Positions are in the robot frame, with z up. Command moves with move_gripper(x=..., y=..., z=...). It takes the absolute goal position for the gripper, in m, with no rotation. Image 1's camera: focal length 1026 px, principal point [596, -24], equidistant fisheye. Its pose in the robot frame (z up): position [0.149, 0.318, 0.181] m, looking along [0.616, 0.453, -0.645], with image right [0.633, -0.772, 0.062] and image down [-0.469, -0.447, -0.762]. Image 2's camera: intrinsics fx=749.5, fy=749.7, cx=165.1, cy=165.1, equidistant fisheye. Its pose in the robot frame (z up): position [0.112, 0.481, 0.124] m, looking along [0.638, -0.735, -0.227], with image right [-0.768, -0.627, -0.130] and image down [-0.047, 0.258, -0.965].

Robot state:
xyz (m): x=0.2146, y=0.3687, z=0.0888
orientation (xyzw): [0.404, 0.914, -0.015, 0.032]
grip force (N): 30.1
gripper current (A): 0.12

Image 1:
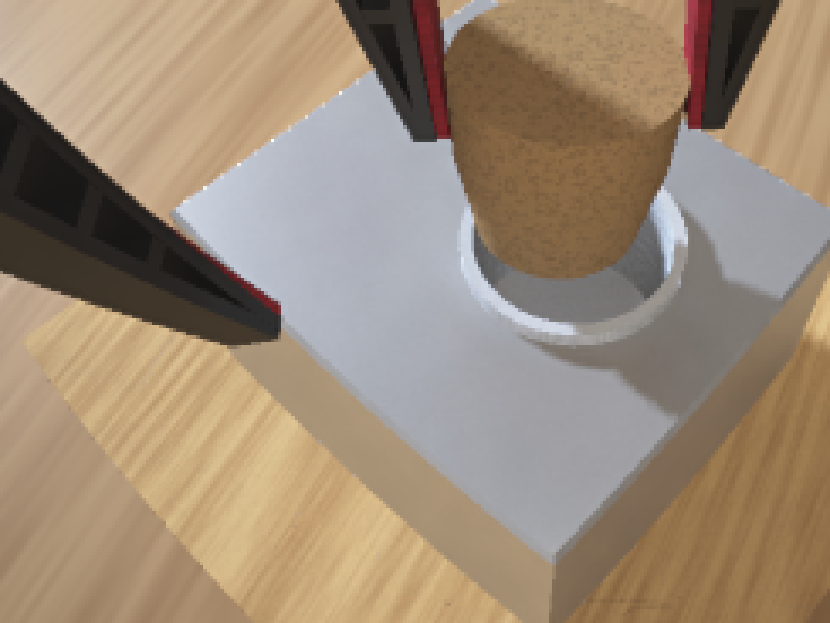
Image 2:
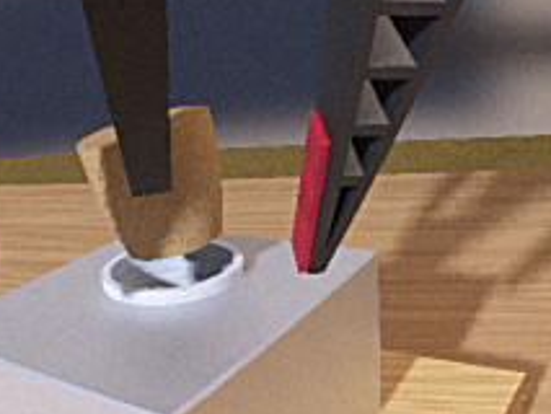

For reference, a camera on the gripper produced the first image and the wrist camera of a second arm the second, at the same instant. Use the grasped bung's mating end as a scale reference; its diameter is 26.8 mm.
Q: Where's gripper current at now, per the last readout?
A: 0.12 A
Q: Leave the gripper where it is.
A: move_gripper(x=0.2146, y=0.3687, z=0.0888)
